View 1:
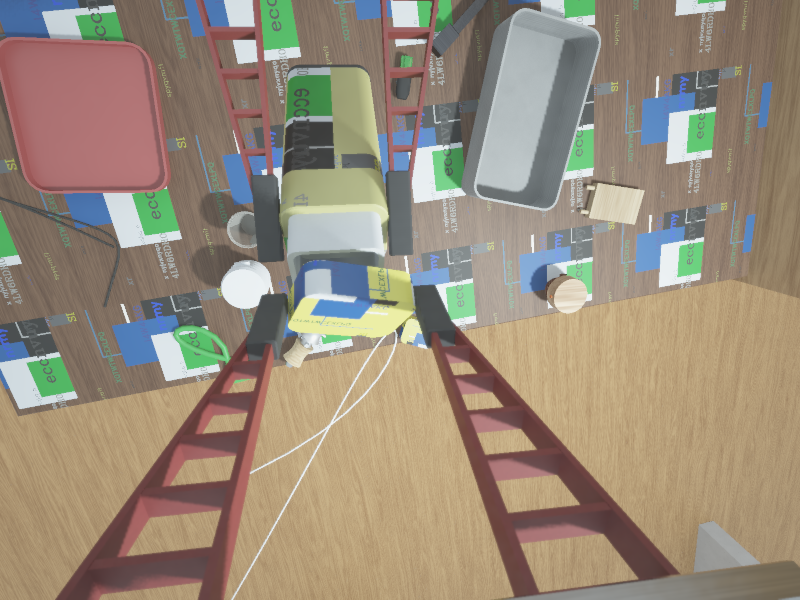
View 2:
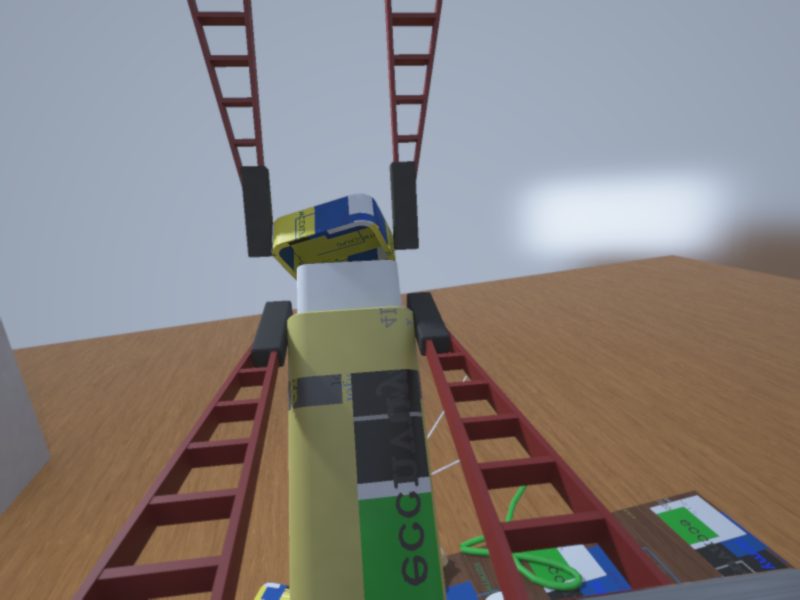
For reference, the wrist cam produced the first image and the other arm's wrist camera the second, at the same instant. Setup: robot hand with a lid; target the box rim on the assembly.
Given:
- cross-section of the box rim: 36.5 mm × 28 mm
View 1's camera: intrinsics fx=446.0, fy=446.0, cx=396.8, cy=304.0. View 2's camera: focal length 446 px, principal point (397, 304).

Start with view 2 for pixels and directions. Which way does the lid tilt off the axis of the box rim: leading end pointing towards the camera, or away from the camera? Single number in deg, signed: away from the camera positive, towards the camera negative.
-8
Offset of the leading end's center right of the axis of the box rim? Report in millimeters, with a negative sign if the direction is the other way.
-4.2
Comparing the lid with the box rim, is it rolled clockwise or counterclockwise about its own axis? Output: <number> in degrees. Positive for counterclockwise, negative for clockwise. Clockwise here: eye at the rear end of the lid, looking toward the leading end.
-21
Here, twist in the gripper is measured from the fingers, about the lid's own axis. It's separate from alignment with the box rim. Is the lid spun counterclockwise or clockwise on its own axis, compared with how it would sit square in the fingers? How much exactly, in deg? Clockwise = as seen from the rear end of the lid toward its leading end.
Clockwise, 21°
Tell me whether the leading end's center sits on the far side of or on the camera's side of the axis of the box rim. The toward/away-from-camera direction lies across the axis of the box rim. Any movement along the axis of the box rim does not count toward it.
Camera's side
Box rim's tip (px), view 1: (337, 273)
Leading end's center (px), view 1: (349, 287)
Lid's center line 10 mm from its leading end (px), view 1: (350, 310)
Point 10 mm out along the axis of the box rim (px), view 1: (338, 293)
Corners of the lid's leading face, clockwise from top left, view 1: (305, 256), (418, 272), (383, 310), (284, 300)
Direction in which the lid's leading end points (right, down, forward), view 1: [-0.10, -0.90, 0.43]
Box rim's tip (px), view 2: (348, 279)
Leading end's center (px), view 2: (336, 258)
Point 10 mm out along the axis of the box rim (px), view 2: (347, 256)
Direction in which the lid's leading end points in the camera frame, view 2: [0.11, 0.86, -0.50]
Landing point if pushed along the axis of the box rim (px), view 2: (337, 277)
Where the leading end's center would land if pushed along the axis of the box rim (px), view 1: (348, 270)
